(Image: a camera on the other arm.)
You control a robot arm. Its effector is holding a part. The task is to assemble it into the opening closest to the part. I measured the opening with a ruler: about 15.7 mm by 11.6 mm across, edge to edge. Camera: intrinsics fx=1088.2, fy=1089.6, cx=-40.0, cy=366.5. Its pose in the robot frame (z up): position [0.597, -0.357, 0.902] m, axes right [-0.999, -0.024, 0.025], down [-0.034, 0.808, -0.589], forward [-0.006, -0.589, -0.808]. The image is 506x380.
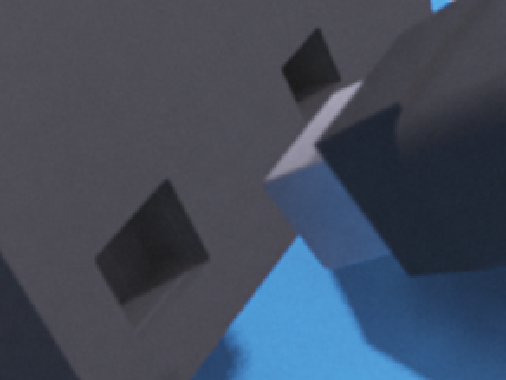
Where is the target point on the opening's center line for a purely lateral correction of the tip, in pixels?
[319, 238]
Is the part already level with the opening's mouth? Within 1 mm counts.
No
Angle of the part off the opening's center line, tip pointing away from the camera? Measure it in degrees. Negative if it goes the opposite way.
8
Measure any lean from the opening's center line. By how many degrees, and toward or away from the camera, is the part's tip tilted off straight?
8 degrees, away from the camera.
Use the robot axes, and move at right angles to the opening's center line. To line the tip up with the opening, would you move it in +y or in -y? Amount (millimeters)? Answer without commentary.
+y, 5 mm
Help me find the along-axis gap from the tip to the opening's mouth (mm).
21 mm
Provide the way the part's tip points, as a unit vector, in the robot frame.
[0.46, -0.38, -0.80]
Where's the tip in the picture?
[327, 182]
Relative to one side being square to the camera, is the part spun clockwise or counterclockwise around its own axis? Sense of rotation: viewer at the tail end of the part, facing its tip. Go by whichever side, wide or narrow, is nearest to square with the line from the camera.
Counterclockwise
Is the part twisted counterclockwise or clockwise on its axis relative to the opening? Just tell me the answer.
Counterclockwise
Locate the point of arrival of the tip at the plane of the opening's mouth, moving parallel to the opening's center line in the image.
[163, 210]
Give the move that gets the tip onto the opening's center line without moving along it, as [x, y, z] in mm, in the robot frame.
[0.9, 5.1, -2.4]
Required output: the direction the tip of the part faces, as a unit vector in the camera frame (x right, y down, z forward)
[-0.47, 0.14, 0.87]
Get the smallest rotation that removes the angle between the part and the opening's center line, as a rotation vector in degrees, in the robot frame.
[-5, -11, 2]
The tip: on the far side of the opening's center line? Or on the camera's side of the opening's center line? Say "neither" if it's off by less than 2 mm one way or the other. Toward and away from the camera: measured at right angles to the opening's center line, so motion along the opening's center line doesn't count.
Far side
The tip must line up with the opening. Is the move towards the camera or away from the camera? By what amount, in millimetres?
Towards, 2 mm
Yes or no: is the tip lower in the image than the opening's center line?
No
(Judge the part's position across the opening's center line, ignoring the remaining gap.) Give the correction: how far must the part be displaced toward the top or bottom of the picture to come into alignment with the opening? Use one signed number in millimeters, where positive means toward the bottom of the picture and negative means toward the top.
+5 mm
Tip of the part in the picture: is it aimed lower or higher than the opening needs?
lower
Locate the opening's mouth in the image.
[155, 259]
